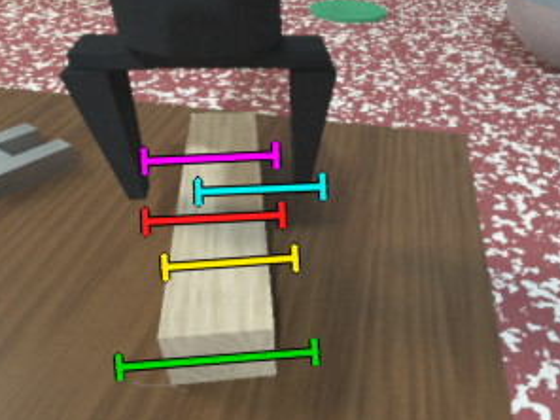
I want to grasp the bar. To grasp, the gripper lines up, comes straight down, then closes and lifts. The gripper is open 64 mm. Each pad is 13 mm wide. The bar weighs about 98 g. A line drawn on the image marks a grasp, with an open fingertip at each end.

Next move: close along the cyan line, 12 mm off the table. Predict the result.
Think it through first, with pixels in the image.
Open fingertips: (198, 191) and (322, 186)
Way in: a finger hits the bar at (182, 175).
Answer: A finger hits the bar on the way in.
